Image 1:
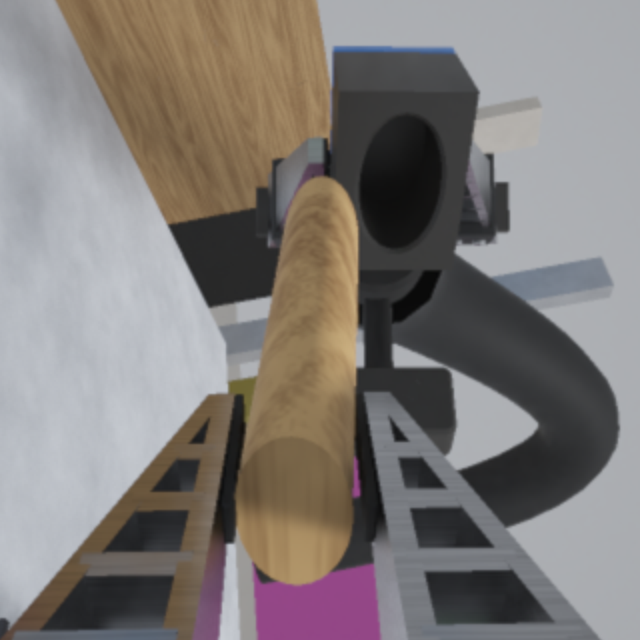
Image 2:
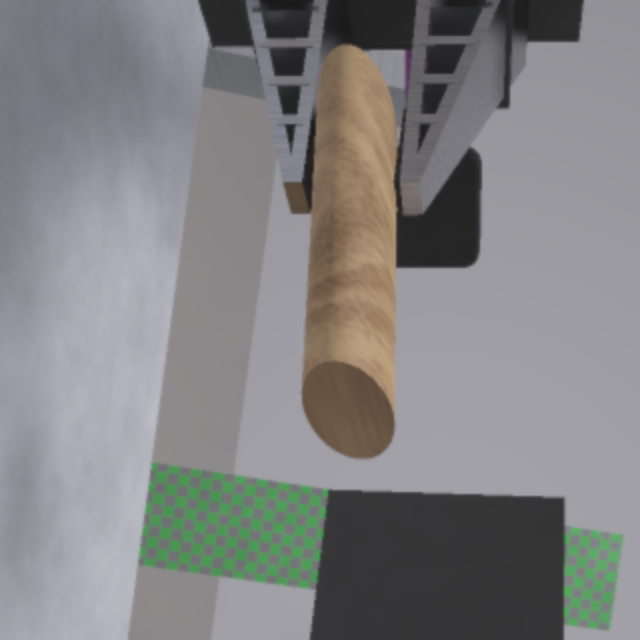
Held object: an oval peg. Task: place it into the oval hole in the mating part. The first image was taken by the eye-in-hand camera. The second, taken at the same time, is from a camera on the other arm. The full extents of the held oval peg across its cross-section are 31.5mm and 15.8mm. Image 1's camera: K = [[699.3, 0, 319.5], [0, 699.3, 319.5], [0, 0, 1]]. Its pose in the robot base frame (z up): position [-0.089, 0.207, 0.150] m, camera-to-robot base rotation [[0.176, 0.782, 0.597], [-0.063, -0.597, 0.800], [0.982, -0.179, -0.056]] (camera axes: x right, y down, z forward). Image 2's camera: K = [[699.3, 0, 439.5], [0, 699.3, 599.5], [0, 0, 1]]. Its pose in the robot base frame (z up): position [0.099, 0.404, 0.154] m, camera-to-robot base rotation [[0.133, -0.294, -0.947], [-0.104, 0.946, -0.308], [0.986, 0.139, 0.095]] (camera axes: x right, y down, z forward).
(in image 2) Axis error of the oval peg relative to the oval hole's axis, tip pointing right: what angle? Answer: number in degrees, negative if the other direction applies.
5
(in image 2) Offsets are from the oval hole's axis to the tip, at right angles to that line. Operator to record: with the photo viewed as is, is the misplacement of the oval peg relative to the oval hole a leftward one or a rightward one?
Leftward
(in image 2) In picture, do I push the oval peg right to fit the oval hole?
Yes
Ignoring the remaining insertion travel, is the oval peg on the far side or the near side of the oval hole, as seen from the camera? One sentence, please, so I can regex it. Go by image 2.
It is on the far side.
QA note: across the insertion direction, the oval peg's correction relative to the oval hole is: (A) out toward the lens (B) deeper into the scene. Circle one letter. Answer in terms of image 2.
A
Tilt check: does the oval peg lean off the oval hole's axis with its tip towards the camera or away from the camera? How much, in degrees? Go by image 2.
0 degrees
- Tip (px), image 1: x=321, y=244
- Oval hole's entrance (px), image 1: x=400, y=188
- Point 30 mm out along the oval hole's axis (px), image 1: x=417, y=252
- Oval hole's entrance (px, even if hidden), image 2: x=452, y=558
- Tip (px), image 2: x=349, y=416
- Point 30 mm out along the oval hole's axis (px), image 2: x=462, y=402
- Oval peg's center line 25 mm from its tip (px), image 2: x=353, y=301
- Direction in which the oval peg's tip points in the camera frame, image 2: [0.01, 0.95, -0.30]
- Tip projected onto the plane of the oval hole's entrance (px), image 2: x=333, y=553
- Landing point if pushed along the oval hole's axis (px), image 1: x=318, y=187
